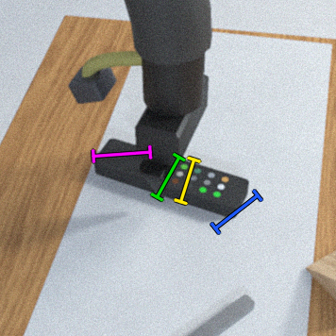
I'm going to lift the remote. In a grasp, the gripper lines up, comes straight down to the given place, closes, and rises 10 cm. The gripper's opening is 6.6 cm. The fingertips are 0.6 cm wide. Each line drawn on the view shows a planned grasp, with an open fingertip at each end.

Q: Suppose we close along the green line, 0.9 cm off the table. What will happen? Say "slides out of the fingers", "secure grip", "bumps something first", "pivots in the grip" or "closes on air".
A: secure grip
